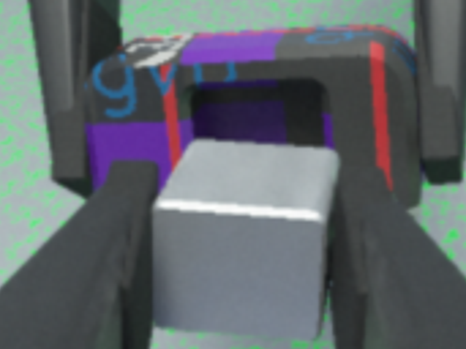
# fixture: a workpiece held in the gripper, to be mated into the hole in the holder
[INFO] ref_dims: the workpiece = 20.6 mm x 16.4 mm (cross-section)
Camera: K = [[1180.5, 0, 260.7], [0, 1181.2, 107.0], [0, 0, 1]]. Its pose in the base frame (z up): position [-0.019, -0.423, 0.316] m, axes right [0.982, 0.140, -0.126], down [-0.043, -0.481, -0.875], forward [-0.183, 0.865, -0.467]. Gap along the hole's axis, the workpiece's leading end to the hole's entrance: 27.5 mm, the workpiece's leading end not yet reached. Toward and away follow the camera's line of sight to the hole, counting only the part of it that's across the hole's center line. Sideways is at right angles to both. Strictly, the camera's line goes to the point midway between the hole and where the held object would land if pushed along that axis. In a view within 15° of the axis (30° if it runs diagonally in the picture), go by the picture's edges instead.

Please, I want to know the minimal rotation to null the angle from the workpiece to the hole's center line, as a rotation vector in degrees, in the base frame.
[-1, 0, -2]
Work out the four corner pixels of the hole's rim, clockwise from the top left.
(186, 91), (319, 85), (328, 190), (197, 194)
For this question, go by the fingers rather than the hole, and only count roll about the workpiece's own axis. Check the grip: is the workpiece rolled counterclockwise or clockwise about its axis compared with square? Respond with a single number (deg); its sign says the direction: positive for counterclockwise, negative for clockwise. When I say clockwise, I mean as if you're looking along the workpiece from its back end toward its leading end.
0
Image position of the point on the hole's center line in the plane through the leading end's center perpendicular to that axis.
(223, 199)
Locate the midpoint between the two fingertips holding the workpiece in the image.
(246, 234)
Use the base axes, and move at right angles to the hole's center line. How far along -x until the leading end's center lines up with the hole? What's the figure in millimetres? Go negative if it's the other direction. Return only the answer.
5
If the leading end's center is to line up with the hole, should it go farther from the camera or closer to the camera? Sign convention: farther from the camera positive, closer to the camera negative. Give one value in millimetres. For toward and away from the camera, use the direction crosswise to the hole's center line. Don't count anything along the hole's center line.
3
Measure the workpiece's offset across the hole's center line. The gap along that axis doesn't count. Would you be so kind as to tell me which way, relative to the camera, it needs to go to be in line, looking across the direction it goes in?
Away from the camera
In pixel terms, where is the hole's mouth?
(257, 141)
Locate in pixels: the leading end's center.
(261, 200)
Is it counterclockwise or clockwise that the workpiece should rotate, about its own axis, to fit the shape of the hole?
Counterclockwise
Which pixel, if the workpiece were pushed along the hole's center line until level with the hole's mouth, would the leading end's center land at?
(290, 142)
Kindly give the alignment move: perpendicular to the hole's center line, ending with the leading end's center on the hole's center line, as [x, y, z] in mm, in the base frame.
[-5.3, 0.1, 0.4]
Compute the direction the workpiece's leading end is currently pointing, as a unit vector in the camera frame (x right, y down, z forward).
[0.13, -0.28, 0.95]
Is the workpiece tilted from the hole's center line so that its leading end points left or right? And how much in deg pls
3° left
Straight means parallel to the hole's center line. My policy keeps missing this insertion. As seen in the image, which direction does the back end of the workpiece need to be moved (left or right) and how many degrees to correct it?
Left, 3 degrees
